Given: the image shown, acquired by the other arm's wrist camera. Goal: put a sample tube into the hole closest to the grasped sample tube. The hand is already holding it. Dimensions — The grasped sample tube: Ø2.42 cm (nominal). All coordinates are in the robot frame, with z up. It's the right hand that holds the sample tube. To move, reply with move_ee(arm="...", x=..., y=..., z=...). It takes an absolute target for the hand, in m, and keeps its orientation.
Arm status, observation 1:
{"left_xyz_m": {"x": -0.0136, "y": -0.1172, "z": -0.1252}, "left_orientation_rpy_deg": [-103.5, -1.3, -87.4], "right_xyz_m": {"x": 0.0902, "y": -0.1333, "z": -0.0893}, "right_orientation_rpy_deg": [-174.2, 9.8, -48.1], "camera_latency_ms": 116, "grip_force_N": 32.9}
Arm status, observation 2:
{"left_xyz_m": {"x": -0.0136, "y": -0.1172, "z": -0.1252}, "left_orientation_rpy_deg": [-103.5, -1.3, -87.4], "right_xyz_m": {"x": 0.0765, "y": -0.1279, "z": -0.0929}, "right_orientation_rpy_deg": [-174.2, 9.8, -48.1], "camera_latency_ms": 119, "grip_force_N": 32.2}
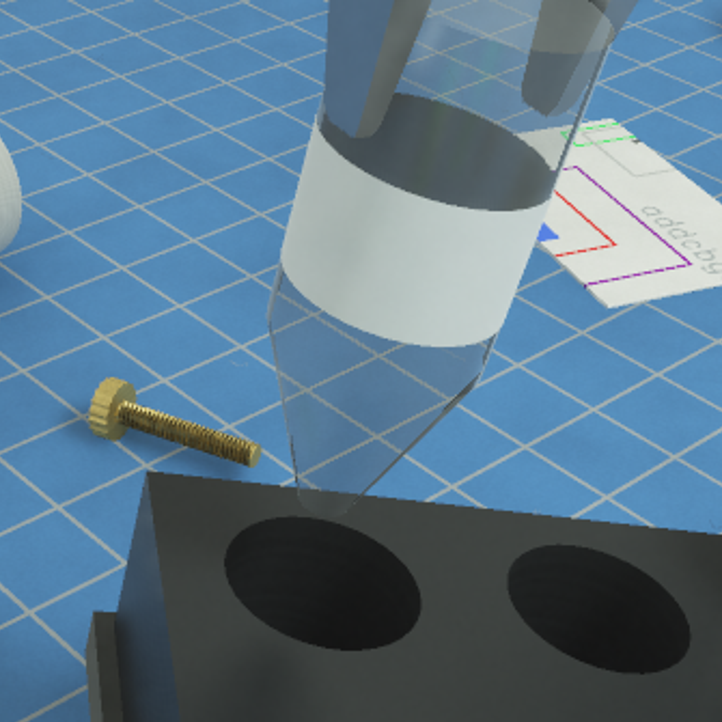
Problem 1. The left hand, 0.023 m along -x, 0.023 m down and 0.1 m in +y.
move_ee(arm="left", x=-0.0366, y=-0.0172, z=-0.1482)
